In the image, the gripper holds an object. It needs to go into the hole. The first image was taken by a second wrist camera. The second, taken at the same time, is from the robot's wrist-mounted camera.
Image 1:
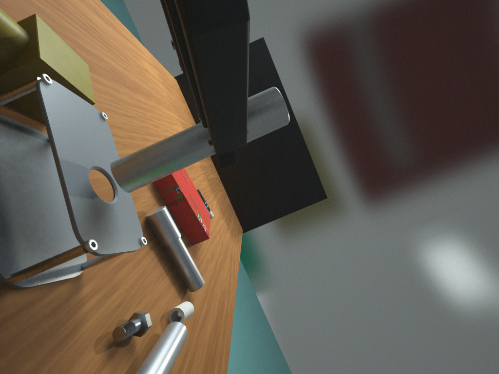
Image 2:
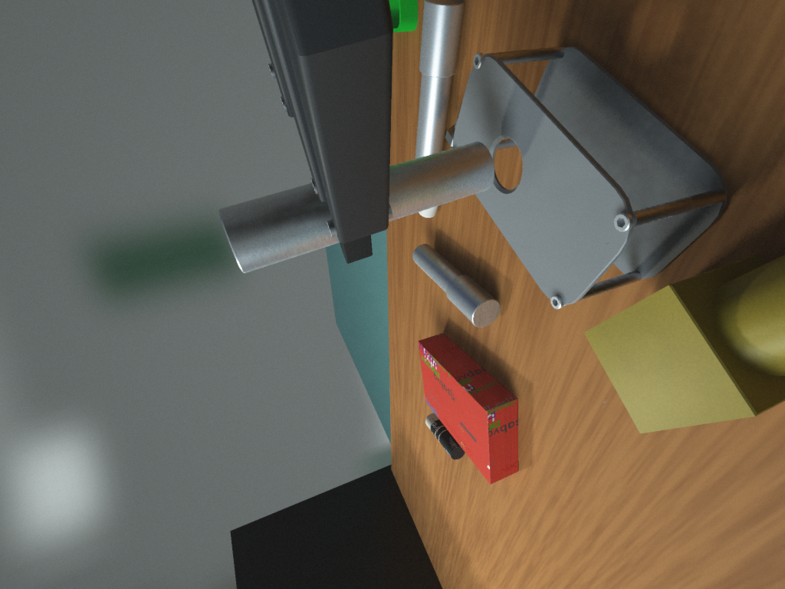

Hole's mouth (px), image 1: (104, 184)
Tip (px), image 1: (121, 177)
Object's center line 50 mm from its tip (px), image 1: (196, 143)
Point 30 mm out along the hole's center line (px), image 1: (148, 165)
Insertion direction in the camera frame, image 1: [-0.92, 0.39, 0.04]
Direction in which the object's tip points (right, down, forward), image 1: [-0.91, 0.42, -0.04]
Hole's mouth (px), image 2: (504, 165)
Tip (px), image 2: (480, 166)
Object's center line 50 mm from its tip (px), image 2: (374, 198)
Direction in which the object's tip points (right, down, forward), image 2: [0.91, -0.34, 0.25]
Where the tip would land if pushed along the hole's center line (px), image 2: (504, 161)
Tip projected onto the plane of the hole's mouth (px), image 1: (103, 185)

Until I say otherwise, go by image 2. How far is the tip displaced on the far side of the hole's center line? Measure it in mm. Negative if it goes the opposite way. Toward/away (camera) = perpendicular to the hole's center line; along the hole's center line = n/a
-0.5

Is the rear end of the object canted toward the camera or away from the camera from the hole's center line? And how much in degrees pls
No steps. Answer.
Away, 1 deg

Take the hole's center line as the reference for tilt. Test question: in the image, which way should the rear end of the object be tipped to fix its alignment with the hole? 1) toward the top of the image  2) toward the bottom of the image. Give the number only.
1

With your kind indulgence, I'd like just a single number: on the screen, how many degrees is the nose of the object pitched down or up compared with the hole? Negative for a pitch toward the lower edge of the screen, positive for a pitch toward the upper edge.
+5°

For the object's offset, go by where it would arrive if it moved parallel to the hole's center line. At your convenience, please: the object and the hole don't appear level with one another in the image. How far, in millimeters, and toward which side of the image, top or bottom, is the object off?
Toward the top, 1.4 mm

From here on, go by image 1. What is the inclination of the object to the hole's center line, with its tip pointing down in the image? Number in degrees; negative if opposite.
1
